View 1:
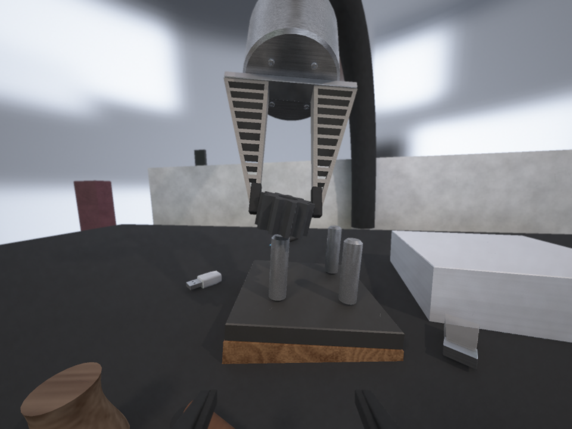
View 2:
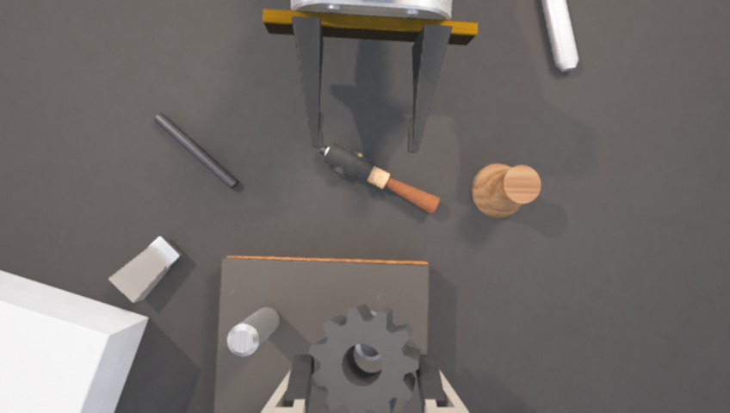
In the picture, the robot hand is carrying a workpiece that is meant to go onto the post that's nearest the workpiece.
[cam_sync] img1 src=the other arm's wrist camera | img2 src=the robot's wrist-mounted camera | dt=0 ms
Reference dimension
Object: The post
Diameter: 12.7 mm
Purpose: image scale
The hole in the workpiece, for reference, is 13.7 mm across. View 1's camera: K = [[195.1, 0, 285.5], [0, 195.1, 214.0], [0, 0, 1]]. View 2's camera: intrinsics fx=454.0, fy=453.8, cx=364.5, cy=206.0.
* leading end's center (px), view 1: (281, 228)
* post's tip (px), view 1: (280, 235)
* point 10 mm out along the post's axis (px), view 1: (281, 221)
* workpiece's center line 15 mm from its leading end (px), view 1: (285, 208)
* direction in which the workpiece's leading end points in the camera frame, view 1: [-0.22, 0.96, 0.20]
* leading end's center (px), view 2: (371, 353)
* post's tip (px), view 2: (371, 345)
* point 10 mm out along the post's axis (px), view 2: (371, 352)
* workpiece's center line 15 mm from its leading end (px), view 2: (365, 360)
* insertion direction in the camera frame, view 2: [0.00, 0.07, 1.00]
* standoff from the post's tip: 4 mm
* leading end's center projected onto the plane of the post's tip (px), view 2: (371, 351)
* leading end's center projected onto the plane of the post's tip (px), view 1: (280, 234)
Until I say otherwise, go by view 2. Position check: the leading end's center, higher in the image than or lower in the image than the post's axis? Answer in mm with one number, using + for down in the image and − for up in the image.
2
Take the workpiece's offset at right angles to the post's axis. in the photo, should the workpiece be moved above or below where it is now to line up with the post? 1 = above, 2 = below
1
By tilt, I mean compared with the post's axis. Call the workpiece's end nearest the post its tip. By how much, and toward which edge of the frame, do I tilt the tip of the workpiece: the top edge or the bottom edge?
5° toward the top edge
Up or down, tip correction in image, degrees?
Up 5°
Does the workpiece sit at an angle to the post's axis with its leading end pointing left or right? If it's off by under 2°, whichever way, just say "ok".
right
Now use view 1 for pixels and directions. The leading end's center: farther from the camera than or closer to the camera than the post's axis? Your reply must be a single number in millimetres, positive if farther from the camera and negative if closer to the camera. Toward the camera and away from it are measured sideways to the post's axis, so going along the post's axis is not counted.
2
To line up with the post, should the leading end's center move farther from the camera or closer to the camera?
closer
